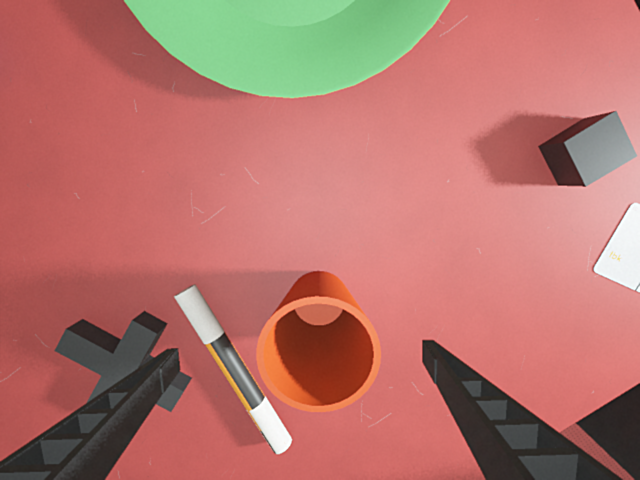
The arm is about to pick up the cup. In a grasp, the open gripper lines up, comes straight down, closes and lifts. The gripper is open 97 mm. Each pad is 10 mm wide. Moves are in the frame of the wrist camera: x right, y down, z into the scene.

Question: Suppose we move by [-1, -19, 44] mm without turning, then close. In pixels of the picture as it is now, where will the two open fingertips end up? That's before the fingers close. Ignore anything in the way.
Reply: [211, 295] and [395, 289]

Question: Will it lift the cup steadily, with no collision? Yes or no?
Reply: No

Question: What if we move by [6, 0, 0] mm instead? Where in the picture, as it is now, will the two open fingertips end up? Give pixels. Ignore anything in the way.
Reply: [195, 358] and [437, 350]

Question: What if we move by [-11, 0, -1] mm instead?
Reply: [150, 359] and [394, 351]
